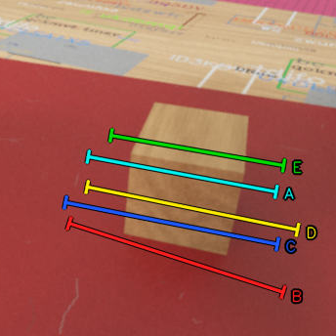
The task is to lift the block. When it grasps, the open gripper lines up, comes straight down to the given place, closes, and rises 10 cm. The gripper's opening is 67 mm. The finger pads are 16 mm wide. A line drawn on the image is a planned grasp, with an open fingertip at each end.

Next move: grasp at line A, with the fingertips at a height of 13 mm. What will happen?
It's held firmly, and lifts cleanly.
